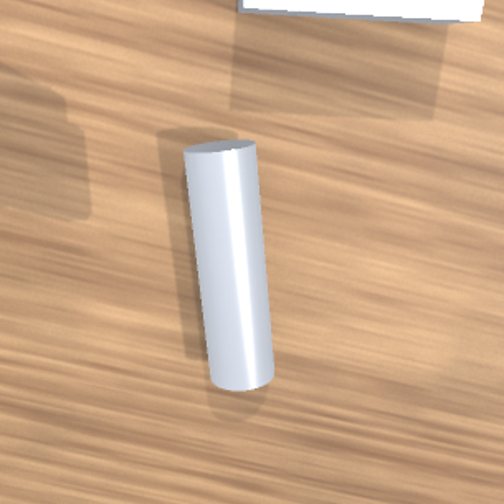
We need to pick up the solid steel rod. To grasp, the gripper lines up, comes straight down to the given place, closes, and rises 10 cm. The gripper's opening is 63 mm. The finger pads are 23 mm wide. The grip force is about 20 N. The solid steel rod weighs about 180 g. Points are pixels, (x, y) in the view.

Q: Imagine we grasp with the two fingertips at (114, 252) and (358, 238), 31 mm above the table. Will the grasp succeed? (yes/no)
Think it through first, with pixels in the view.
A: Way in: clear.
Between the pads: nothing. They close 11 mm short of it.
Answer: no
